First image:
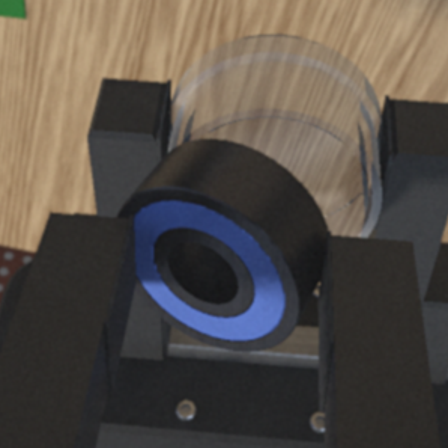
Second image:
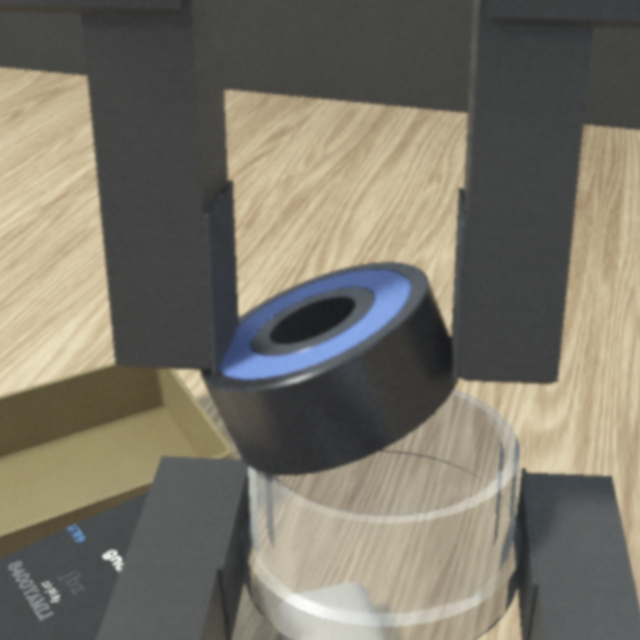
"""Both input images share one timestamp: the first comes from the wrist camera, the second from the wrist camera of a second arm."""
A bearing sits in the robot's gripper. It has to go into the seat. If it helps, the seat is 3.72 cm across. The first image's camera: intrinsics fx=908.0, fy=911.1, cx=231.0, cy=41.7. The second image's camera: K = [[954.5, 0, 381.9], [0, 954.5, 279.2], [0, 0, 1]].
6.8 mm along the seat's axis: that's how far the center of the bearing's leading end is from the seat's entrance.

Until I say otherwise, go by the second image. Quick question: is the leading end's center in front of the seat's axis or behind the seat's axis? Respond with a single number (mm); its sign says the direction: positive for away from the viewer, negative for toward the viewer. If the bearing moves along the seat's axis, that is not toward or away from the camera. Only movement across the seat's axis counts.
0
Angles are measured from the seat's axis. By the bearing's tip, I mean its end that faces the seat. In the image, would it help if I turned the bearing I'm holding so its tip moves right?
No
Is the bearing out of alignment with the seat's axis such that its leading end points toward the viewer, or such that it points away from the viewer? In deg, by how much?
0°
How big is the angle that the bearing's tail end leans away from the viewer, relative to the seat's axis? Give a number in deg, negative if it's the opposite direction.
0
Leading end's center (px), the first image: [238, 220]
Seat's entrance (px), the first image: [270, 198]
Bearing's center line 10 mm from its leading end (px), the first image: [214, 256]
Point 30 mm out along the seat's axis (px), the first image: [263, 322]
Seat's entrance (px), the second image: [384, 440]
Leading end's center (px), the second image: [347, 400]
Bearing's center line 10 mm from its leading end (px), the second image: [323, 345]
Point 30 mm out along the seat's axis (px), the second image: [388, 260]
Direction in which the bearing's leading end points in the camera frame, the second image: [0.35, 0.87, 0.35]
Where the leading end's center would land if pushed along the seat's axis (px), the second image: [347, 439]
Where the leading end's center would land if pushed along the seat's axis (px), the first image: [240, 196]
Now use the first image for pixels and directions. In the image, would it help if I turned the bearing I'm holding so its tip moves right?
No
